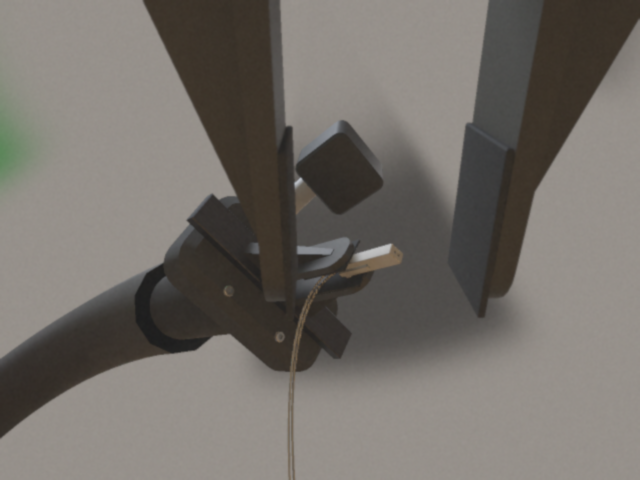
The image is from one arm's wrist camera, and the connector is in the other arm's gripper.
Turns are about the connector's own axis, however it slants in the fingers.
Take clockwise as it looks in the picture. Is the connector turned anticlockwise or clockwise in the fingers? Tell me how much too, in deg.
anticlockwise, 10°
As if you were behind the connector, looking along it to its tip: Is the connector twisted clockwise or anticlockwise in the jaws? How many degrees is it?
clockwise, 10°
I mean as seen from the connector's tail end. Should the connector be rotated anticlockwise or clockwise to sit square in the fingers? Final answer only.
anticlockwise
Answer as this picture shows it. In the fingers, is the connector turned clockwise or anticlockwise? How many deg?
anticlockwise, 10°
